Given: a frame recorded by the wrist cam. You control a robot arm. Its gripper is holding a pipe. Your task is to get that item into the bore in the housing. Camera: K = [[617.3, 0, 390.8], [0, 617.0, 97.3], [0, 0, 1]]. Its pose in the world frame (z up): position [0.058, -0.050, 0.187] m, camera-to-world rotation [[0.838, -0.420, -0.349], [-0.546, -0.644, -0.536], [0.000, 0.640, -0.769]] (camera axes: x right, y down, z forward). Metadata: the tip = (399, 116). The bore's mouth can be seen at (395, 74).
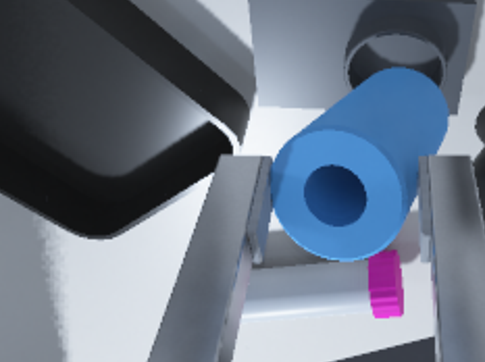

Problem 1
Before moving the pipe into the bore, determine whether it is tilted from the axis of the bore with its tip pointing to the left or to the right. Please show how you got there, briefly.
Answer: Tip at (399, 116)
50 mm back along its center line: (355, 170)
If it were straight, that would be at (402, 248)
The difference has a component of 44.0 px to the left
At about 4.12 px/mm, that's 44.0 / 4.12 = 10.7 mm
Its back end leans asin(10.7 / 50) = 12° that way, so its tip points to the right
=> Right
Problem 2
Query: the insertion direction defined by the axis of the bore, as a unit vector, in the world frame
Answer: [0.00, 0.00, -1.00]
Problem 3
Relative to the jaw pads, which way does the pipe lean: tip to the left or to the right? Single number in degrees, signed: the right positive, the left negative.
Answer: 13
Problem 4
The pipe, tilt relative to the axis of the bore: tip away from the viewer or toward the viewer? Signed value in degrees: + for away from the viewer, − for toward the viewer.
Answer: 26
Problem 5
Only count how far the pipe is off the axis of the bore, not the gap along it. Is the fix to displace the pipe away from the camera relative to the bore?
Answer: No
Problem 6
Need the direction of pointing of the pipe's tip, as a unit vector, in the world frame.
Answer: [-0.05, -0.48, -0.87]
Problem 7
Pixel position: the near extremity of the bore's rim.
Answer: (394, 34)
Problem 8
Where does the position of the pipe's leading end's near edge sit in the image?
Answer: (404, 68)
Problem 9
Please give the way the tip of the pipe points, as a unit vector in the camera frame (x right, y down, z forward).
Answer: [0.22, -0.23, 0.95]
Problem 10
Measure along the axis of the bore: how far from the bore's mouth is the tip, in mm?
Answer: 19.5 mm
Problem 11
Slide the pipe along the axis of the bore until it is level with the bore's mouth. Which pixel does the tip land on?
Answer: (399, 77)
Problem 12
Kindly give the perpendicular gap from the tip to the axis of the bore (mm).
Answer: 1.9
